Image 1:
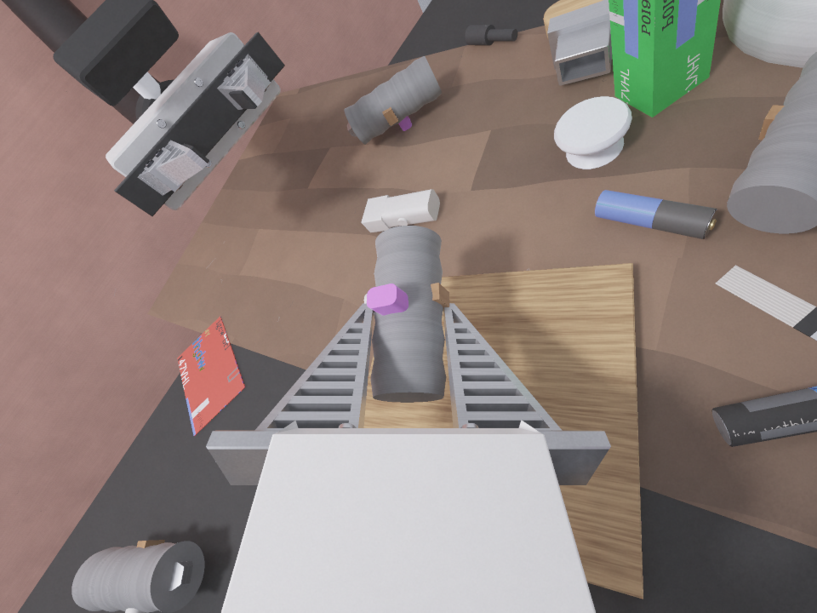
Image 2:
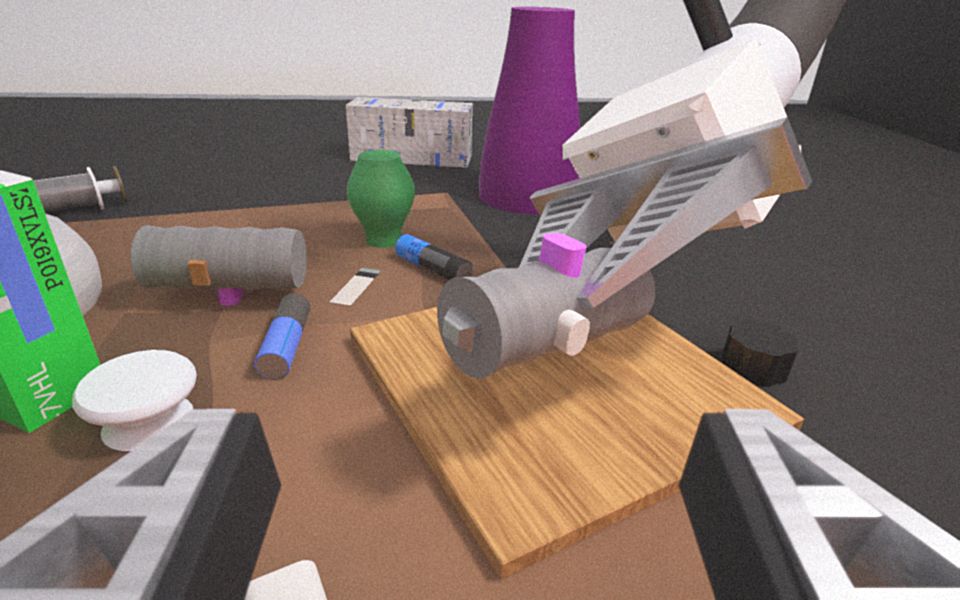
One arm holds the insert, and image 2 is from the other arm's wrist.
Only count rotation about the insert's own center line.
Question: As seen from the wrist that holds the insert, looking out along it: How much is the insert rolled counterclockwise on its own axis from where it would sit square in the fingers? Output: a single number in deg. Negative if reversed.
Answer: +28
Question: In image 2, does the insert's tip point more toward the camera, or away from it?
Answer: toward
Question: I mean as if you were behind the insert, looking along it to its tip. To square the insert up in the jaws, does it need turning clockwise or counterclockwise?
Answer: clockwise
